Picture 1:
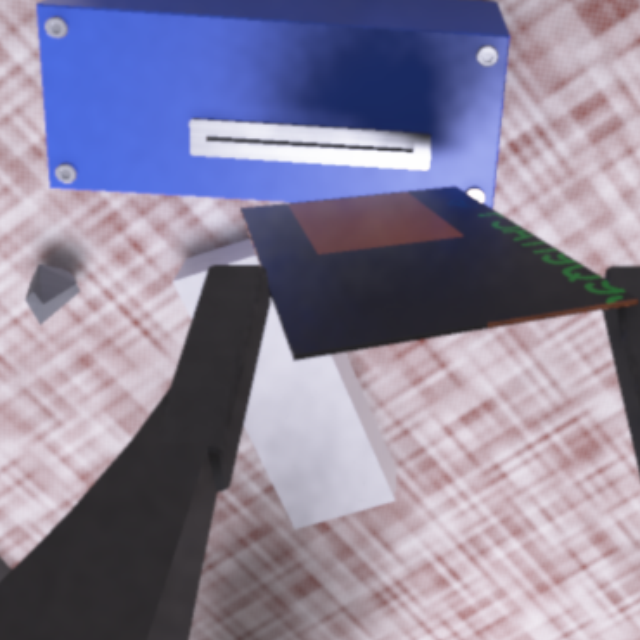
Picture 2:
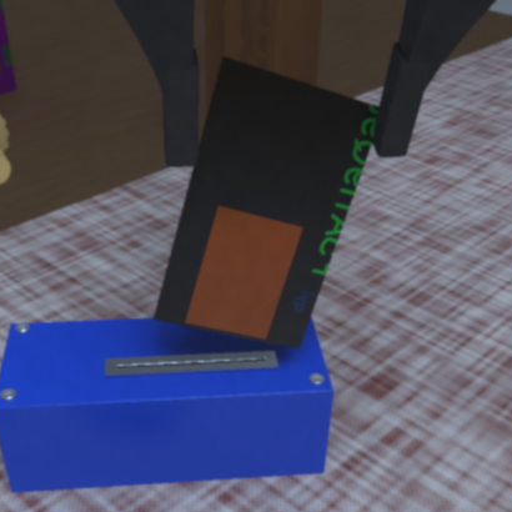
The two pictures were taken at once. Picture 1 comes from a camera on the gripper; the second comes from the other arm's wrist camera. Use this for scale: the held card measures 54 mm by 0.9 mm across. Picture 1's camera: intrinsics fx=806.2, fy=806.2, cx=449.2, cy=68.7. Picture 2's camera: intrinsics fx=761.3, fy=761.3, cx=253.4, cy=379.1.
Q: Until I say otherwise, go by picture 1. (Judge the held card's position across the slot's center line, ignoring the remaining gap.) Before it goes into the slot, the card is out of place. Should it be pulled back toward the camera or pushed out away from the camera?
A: Pulled back
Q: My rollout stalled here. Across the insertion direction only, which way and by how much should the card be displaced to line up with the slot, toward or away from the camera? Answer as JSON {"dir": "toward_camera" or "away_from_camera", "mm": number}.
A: {"dir": "toward_camera", "mm": 3.4}
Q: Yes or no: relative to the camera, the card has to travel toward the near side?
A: Yes
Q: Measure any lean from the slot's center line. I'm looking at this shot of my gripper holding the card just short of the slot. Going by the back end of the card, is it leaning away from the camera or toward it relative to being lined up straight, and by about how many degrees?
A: Toward the camera, 17°
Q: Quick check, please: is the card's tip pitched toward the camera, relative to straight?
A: No
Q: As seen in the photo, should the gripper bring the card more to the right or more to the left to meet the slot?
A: It should bring it more to the left.
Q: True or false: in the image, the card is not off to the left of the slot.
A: True
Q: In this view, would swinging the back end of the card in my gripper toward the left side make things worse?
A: No
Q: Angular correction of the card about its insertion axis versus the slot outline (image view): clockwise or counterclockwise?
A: clockwise
